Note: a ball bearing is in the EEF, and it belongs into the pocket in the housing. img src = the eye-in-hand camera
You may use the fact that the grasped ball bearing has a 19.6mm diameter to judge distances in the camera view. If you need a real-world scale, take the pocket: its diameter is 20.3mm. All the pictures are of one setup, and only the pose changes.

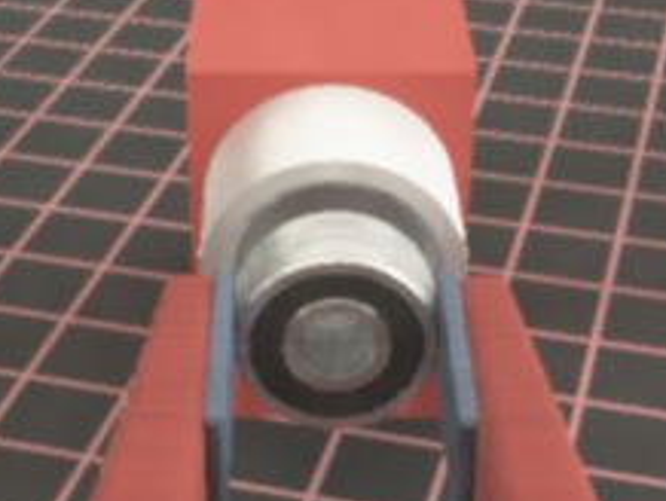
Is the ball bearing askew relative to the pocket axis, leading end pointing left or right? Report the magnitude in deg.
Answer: 0°
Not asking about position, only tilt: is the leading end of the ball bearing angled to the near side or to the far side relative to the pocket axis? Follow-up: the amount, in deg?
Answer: 0°
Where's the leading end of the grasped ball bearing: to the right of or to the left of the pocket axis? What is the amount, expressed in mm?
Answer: 0.0 mm
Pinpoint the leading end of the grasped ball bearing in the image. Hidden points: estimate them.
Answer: (334, 298)
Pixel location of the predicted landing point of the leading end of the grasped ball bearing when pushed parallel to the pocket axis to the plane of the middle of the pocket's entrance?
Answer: (333, 278)
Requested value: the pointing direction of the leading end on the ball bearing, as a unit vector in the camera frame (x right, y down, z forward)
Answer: [0.00, -0.55, 0.84]

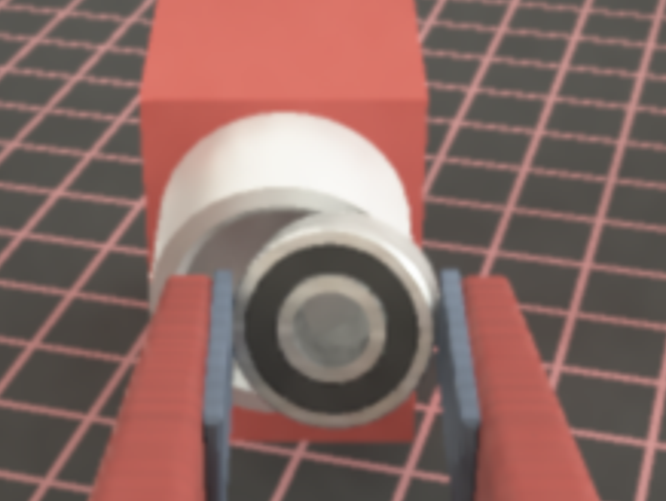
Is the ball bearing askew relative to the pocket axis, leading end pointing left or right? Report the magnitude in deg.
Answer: right, 8°
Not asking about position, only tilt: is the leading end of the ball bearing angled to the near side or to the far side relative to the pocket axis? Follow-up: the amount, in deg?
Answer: far side, 19°
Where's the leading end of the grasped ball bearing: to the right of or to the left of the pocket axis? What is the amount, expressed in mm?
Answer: right, 5.8 mm
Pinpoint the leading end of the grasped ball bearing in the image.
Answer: (341, 309)
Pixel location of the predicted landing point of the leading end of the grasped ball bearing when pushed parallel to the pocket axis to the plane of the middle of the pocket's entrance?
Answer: (340, 290)
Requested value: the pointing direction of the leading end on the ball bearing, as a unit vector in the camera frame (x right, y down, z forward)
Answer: [0.15, -0.24, 0.96]

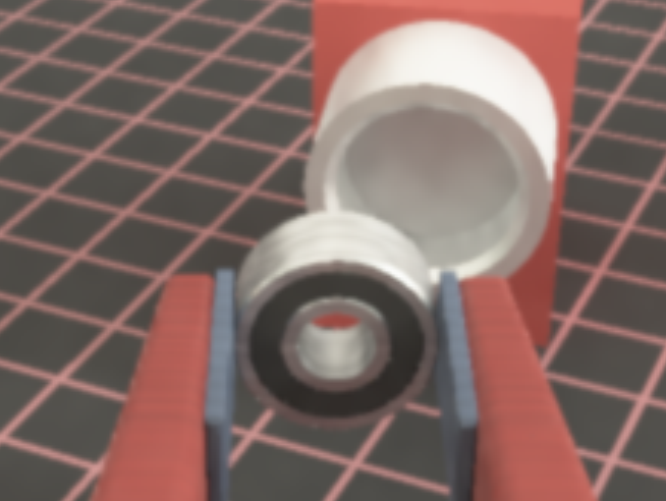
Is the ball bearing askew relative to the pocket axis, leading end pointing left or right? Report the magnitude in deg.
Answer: left, 9°
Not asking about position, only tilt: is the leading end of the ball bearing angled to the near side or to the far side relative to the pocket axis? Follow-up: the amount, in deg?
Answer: far side, 2°
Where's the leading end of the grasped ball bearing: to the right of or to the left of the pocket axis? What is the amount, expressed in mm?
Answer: left, 6.8 mm
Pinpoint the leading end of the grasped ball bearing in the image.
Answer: (334, 299)
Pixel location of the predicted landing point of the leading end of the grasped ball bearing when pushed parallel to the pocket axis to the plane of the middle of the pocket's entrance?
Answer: (364, 185)
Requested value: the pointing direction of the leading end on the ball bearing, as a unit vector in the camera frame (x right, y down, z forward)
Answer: [0.01, -0.54, 0.84]

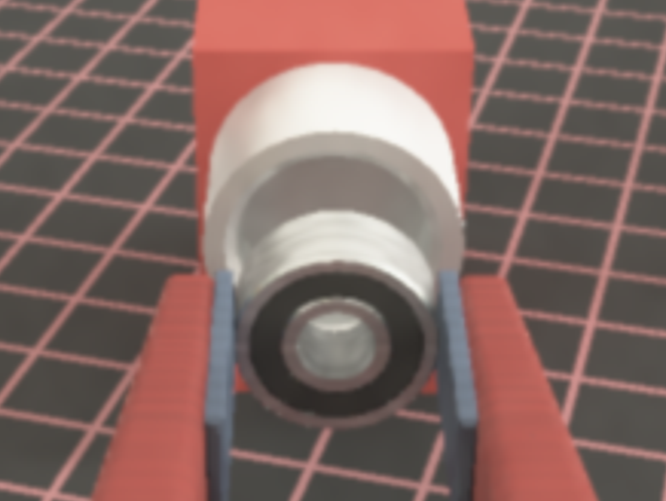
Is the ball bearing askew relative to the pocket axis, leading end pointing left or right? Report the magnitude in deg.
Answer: 0°
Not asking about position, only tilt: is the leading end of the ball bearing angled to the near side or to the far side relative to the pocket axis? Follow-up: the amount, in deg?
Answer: 0°
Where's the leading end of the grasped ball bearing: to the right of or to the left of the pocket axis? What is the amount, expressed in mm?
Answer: 0.0 mm
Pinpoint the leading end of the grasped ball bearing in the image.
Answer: (334, 299)
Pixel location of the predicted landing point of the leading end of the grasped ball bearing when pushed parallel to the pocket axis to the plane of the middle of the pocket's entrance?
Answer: (333, 248)
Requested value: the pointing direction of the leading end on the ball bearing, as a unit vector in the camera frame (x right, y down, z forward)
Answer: [0.01, -0.54, 0.84]

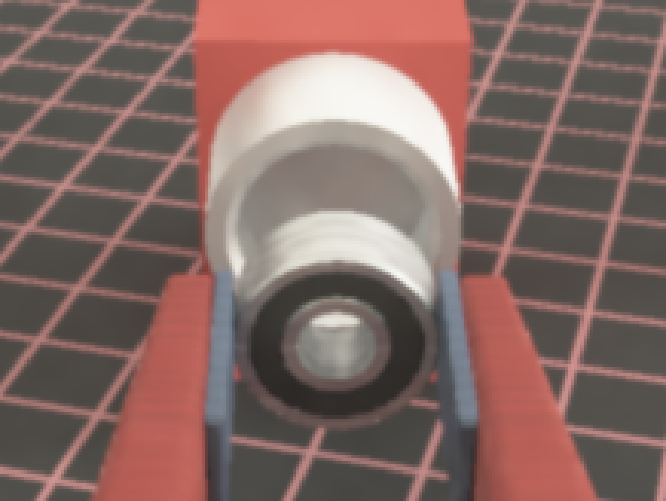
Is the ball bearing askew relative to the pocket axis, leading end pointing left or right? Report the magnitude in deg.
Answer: 0°
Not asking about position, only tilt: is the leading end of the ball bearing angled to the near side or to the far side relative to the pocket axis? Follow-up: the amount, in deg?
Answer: 0°
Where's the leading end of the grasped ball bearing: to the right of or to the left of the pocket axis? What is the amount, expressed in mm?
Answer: 0.0 mm
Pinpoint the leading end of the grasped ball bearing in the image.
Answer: (334, 299)
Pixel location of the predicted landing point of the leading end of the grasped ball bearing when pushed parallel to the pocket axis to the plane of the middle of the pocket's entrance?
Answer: (333, 235)
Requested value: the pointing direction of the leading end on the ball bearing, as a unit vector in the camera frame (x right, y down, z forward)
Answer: [0.01, -0.54, 0.84]

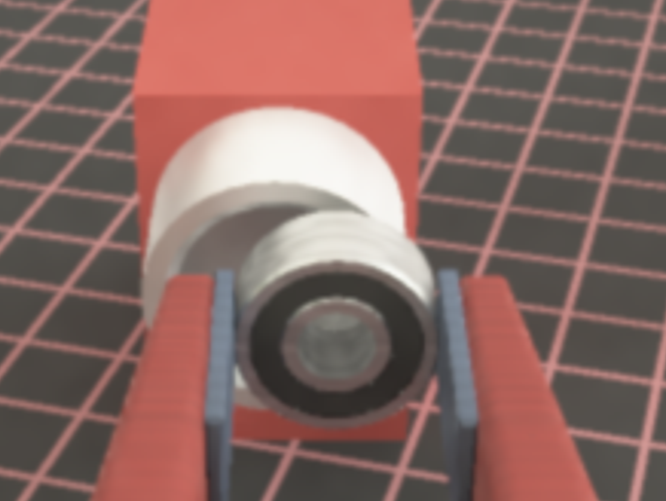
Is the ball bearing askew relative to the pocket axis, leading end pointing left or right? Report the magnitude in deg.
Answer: 0°
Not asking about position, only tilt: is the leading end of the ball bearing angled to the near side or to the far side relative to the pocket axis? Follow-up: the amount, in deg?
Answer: 0°
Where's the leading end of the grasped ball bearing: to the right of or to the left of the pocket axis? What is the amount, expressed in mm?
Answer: right, 5.9 mm
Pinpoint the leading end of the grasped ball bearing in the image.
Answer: (334, 299)
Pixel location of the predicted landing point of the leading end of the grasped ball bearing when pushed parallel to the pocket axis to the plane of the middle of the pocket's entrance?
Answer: (334, 285)
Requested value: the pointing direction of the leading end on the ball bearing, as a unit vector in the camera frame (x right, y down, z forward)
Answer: [0.01, -0.54, 0.84]

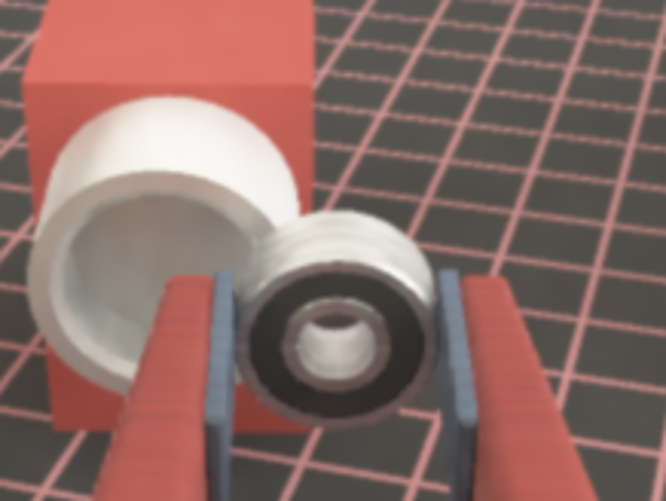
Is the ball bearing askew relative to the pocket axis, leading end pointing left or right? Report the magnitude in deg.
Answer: 0°
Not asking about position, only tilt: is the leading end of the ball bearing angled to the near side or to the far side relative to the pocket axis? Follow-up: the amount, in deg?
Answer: 0°
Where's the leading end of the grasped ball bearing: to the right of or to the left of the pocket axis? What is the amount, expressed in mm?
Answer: right, 17.1 mm
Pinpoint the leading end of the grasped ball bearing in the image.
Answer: (334, 299)
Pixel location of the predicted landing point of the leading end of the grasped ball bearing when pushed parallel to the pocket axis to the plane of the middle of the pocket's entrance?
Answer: (334, 288)
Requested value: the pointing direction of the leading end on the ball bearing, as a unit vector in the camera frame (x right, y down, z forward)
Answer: [0.01, -0.54, 0.84]

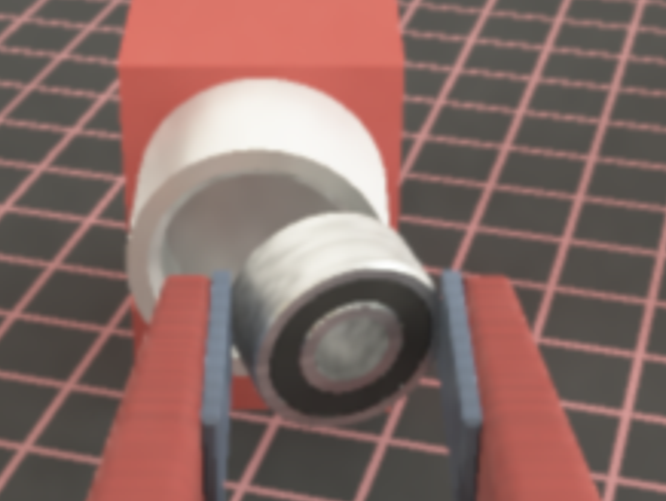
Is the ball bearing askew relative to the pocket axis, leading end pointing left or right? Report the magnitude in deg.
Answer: left, 20°
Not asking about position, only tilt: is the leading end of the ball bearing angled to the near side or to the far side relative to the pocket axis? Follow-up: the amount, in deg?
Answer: near side, 6°
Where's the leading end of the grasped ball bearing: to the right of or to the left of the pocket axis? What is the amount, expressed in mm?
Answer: right, 6.2 mm
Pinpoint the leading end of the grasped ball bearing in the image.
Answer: (320, 297)
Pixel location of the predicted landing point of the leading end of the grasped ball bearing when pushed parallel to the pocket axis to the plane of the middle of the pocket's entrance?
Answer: (319, 264)
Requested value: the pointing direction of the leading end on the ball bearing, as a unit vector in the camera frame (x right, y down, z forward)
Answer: [-0.33, -0.59, 0.74]
